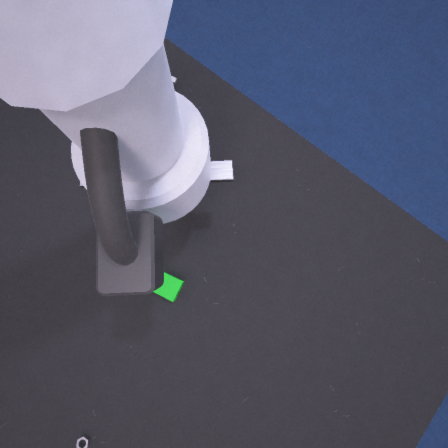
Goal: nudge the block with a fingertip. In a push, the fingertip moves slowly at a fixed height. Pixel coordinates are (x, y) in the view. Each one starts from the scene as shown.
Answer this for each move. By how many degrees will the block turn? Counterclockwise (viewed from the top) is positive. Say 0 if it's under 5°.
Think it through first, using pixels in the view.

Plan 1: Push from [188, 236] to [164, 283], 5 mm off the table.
Center of mass: [168, 286]
Looking along the push, its line passes 6 mm right of the center of mass.
Pushing on the right turns it counterclockwise.
Answer: 29

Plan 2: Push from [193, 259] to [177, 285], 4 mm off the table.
Center of mass: [168, 286]
Looking along the push, its line passes 7 mm left of the center of mass.
Pushing on the left turns it clockwise.
Answer: -29
